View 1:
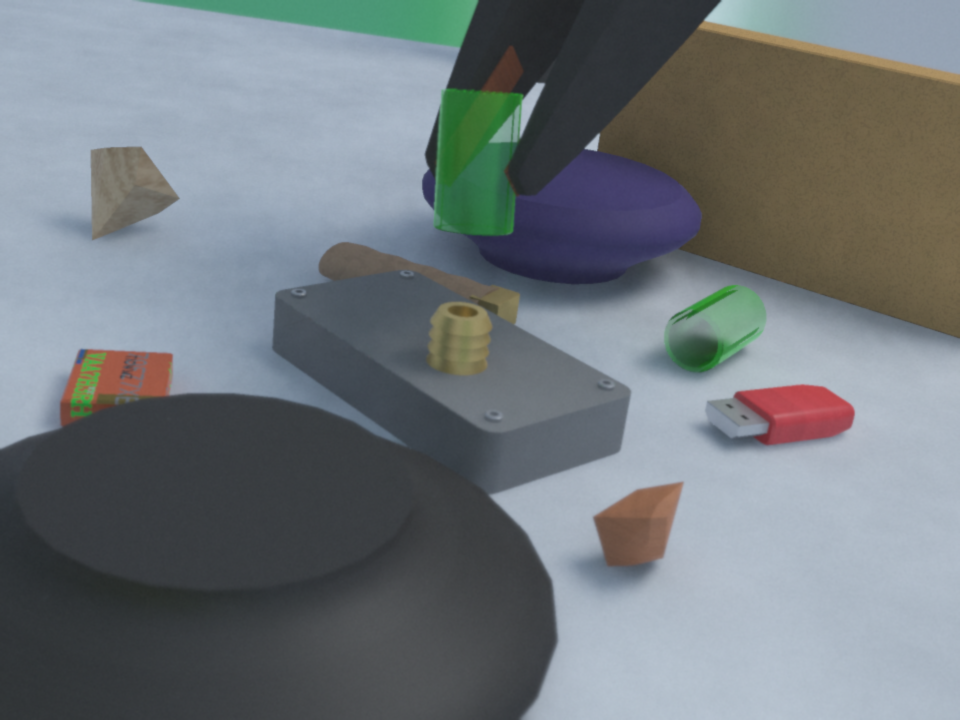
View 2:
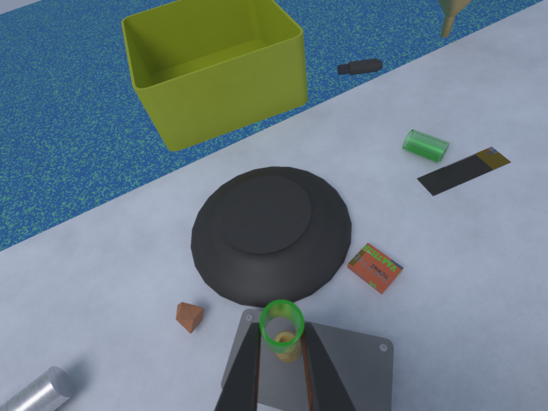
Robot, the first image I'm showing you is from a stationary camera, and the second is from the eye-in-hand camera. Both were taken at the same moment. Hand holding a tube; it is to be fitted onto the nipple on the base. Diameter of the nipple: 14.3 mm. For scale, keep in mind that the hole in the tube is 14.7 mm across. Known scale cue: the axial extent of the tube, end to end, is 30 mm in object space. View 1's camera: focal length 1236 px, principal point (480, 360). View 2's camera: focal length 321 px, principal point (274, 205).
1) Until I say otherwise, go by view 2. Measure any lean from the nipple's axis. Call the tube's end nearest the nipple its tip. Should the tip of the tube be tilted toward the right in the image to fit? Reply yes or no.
yes

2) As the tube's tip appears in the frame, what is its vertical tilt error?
Tip tilted up
